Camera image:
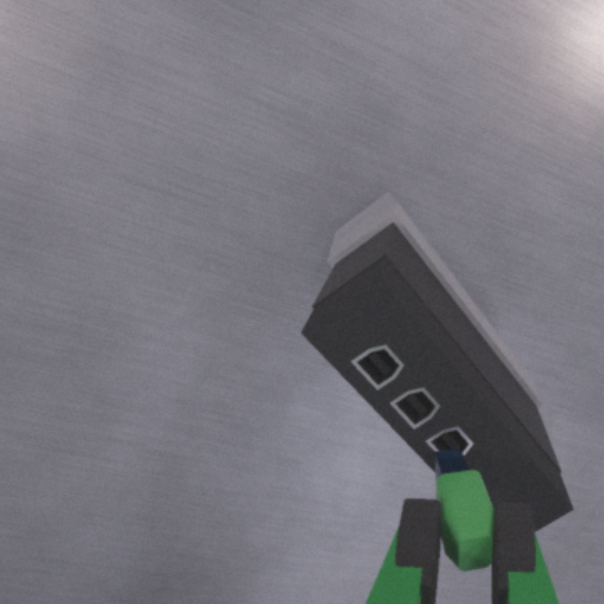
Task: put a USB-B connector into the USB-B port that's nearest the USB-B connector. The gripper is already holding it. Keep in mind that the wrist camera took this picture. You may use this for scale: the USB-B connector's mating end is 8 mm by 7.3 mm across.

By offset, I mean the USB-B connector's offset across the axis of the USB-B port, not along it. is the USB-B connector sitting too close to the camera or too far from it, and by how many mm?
too far from the camera, 3 mm
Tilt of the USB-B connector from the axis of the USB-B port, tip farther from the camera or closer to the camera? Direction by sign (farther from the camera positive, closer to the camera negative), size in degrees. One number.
2.4
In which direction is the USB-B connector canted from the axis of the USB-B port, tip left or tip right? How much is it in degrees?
left, 8.0°
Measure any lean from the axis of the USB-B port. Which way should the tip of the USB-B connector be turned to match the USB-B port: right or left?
Right
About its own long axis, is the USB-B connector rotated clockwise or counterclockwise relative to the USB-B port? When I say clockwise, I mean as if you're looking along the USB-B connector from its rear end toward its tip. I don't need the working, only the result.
clockwise
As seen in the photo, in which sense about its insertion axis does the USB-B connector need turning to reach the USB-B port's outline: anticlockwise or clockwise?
anticlockwise
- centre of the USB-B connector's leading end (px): (448, 461)
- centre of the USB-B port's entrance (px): (451, 444)
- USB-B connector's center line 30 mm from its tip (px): (475, 552)
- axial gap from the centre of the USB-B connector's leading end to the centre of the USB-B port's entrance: 4 mm
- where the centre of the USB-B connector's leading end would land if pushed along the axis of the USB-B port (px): (447, 452)
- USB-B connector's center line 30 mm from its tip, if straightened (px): (455, 560)
